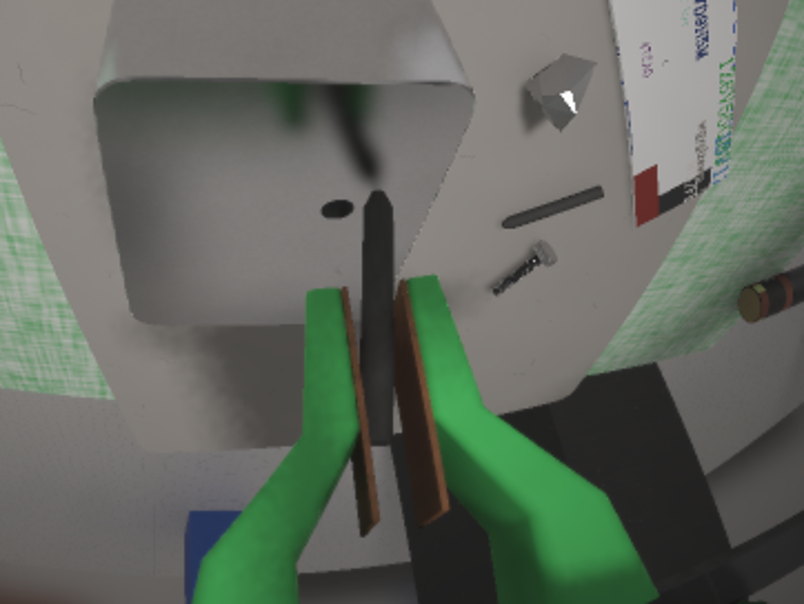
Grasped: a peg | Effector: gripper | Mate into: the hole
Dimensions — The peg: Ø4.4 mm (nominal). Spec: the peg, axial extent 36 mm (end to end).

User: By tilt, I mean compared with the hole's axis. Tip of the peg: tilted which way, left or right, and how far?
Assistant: 10° to the right

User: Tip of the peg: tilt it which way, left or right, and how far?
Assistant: 10° to the left

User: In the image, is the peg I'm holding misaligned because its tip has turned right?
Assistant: Yes

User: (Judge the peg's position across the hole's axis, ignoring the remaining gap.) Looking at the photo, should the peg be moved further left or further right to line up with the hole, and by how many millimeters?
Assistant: Further left, 6.4 mm

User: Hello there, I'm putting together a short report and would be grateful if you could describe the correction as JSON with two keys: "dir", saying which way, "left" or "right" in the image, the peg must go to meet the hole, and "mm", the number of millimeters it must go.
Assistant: {"dir": "left", "mm": 6.4}

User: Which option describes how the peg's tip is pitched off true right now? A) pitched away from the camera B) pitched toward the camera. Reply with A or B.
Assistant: B

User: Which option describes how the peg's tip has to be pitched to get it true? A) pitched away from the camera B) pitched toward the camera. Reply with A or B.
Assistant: A

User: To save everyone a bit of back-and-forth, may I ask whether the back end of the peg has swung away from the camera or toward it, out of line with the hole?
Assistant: Away

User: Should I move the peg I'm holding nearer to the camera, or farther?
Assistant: I should move it farther.
